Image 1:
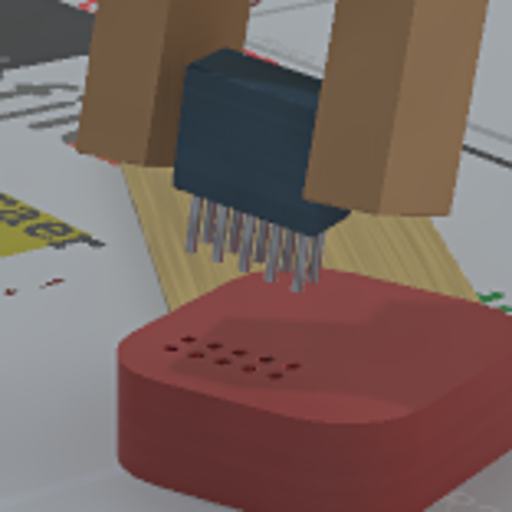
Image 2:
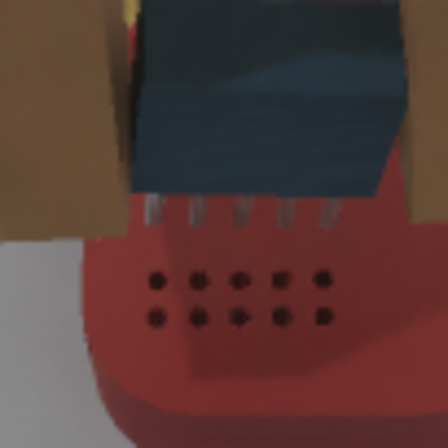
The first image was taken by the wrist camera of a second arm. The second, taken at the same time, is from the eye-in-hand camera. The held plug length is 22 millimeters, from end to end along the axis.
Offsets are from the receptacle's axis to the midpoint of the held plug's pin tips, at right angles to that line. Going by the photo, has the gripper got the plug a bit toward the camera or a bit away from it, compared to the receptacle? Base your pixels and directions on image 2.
A bit away from the camera, 3.7 mm.
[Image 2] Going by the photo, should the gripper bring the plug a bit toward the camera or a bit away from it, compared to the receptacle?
A bit toward the camera, 3.7 mm.
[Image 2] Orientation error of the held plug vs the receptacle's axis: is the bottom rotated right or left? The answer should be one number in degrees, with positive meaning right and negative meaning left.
-8
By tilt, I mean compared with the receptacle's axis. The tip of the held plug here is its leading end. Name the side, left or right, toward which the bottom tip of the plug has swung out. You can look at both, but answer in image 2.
left
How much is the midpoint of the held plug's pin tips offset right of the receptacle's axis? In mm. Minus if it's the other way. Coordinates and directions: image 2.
0.4
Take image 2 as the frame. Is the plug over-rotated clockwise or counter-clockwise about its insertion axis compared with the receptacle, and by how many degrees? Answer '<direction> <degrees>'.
counter-clockwise 2
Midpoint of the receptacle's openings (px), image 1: (230, 356)
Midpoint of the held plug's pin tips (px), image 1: (251, 265)
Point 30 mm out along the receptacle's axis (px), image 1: (235, 100)
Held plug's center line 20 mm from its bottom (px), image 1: (274, 99)
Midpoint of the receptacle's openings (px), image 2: (239, 297)
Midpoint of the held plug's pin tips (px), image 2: (239, 201)
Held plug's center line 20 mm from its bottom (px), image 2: (269, 61)
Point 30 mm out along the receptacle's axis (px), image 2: (228, 101)
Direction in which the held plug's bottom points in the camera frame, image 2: [-0.09, 0.49, 0.87]
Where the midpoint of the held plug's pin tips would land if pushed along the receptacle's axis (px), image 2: (242, 259)
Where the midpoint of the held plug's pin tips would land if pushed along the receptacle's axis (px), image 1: (250, 347)
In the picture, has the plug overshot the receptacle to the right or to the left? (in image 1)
It has overshot to the right.
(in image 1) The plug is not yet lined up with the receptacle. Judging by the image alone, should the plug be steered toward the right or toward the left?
Toward the left
